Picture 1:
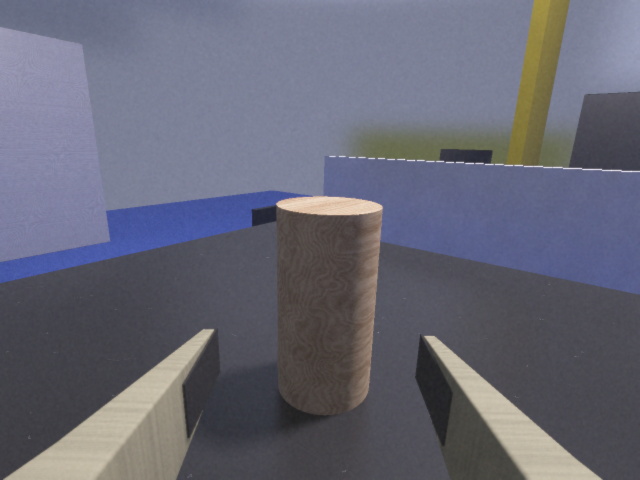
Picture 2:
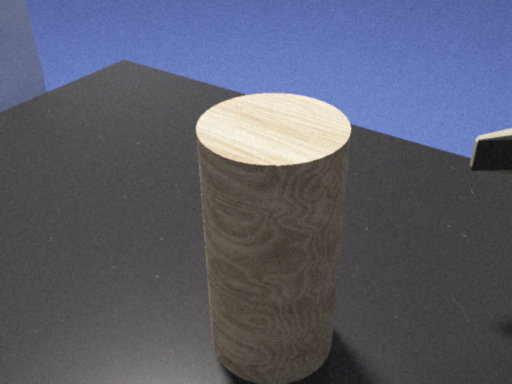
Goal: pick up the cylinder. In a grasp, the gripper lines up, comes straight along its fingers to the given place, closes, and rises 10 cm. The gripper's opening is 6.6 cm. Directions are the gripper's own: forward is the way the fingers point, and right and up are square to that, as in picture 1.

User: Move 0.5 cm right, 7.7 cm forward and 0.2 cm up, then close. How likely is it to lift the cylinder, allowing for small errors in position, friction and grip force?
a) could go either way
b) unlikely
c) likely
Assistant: b
